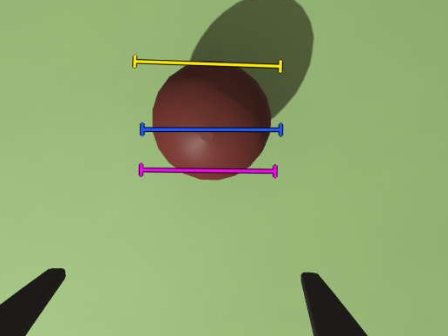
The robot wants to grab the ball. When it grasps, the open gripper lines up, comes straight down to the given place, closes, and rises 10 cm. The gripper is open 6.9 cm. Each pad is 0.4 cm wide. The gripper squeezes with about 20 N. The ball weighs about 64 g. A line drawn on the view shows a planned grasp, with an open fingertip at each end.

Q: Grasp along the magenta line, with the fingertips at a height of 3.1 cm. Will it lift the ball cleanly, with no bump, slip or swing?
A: No
